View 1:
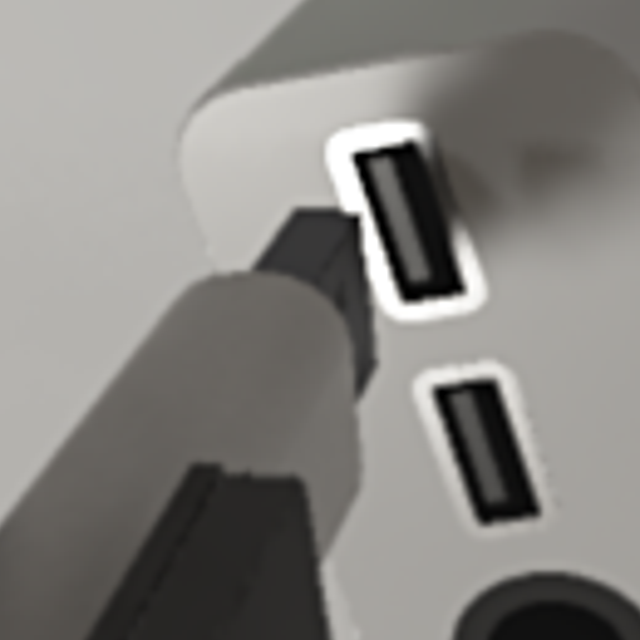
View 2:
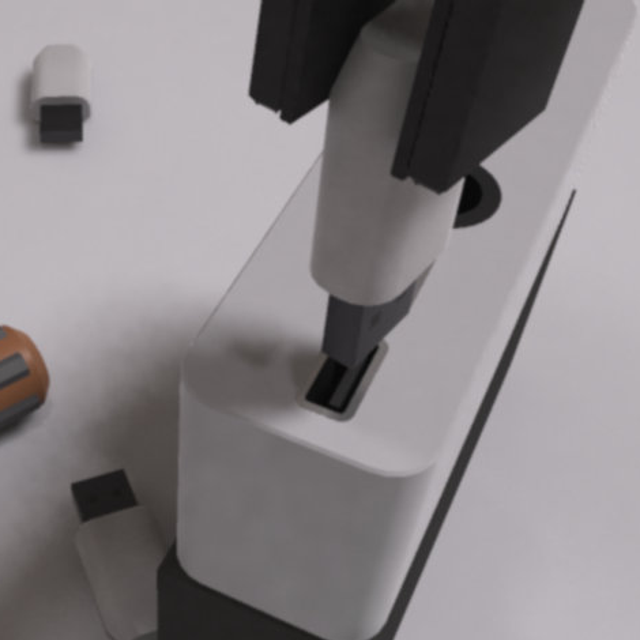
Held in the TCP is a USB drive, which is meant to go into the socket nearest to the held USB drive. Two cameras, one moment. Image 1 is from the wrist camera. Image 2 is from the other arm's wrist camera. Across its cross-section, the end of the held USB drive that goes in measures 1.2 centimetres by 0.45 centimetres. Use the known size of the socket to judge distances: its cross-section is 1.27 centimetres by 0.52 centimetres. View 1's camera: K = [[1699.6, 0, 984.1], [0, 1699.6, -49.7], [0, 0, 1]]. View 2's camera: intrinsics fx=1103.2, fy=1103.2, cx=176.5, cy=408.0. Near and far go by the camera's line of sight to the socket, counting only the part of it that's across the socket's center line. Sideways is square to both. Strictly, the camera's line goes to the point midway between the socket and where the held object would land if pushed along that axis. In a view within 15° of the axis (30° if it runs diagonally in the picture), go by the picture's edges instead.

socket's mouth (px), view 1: (408, 223)
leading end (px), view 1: (337, 287)
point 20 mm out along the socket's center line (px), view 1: (300, 393)
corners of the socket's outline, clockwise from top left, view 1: (344, 149), (417, 136), (471, 295), (400, 307)
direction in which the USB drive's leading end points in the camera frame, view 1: [-0.03, -0.35, 0.94]
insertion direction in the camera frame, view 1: [0.00, -0.34, 0.94]
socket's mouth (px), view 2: (342, 372)
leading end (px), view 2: (365, 332)
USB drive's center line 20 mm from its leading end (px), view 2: (390, 196)
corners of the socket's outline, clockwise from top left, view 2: (342, 330), (380, 345), (343, 415), (302, 400)
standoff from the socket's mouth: 8.5 mm
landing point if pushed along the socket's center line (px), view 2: (355, 379)
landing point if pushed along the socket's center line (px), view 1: (381, 222)
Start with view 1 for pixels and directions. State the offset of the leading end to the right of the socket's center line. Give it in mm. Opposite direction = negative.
-1.6
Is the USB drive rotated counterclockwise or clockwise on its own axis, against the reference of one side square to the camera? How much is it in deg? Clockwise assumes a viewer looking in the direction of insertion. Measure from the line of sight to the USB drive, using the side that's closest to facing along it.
counterclockwise, 31°
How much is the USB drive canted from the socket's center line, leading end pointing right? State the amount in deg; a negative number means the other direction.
-1
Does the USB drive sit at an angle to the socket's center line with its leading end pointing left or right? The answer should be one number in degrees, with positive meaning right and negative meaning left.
-1
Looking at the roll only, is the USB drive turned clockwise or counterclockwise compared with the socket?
clockwise
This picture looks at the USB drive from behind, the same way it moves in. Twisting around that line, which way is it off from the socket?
Clockwise.
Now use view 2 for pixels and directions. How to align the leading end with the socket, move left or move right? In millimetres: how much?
left, 1.7 mm
